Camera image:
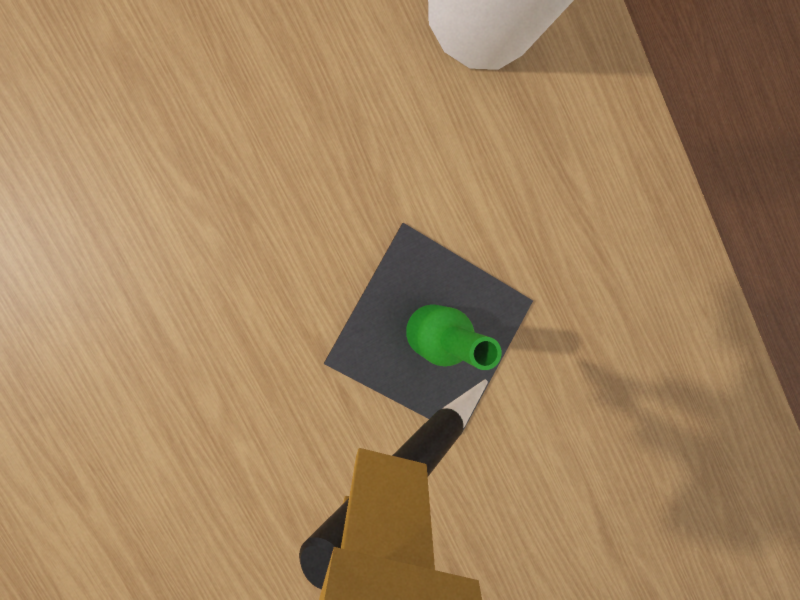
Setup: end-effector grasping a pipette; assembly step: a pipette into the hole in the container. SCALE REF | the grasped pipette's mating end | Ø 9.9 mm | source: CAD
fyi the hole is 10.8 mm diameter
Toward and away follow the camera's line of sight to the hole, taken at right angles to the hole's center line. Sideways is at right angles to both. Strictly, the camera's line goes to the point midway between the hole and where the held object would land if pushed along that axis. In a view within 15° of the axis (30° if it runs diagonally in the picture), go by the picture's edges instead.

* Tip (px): (485, 381)
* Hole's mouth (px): (485, 353)
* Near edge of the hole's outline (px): (475, 348)
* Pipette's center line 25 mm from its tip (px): (468, 401)
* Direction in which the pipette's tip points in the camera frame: [0.41, -0.13, 0.90]
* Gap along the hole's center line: 1.1 cm
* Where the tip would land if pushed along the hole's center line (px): (476, 376)
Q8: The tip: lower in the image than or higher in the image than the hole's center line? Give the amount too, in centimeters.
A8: 1.1 cm lower
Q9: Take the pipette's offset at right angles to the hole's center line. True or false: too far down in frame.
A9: True
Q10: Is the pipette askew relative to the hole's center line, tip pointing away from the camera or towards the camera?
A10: Away
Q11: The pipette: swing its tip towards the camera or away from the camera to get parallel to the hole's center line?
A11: Towards
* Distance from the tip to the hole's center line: 1.1 cm
